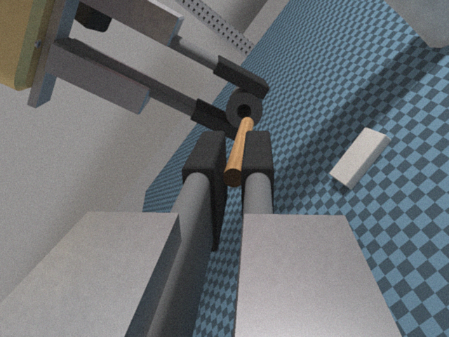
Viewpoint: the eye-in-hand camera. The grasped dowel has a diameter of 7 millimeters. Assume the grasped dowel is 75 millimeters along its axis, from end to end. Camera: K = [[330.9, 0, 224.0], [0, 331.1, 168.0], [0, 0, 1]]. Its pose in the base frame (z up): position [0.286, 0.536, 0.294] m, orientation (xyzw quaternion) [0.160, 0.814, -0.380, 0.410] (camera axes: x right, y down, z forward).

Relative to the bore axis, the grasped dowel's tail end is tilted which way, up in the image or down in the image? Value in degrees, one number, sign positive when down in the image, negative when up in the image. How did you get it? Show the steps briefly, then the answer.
Leading end at (247, 123)
50 mm back along its center line: (239, 153)
If it were straight, that would be at (243, 155)
The difference has a component of 1.4 px up in the image
At about 2.34 px/mm, that's 1.4 / 2.34 = 0.6 mm
Its tail end leans asin(0.6 / 50) = 1° that way, so its leading end points down in the image
Answer: -1
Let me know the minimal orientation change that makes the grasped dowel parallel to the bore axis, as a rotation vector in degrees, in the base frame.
[-2, -1, 1]
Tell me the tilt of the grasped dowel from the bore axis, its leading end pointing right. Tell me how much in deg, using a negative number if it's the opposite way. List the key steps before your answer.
Leading end at (247, 123)
50 mm back along its center line: (239, 153)
If it were straight, that would be at (243, 155)
The difference has a component of 3.9 px left
At about 2.49 px/mm, that's 3.9 / 2.49 = 1.6 mm
Its tail end leans asin(1.6 / 50) = 2° that way, so its leading end points right
Answer: 2
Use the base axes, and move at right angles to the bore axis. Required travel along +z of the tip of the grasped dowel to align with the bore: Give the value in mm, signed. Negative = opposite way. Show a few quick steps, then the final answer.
Move right ≈ -2.9 mm, along [-0.64, 0.04, -0.77]
Move down in the image ≈ -0.5 mm, along [0.74, 0.33, -0.59]
z: -2.9 × -0.77 + -0.5 × -0.59 = 2.5 mm
Answer: 2.5
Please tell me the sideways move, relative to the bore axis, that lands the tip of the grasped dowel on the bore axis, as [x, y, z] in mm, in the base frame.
[1.5, -0.3, 2.5]
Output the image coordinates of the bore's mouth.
(244, 111)
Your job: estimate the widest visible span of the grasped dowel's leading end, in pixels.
13
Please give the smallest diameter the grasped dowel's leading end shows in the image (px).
13
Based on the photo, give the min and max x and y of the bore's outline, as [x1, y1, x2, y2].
[236, 104, 251, 118]
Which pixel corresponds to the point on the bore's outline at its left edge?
(236, 111)
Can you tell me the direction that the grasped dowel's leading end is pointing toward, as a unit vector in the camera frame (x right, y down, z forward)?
[0.13, -0.37, 0.92]
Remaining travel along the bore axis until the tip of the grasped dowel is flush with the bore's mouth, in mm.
Unclear from nearly end-on: roughly 22 to 43 mm. A side view would settle it.
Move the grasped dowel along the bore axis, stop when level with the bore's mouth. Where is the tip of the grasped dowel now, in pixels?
(248, 112)
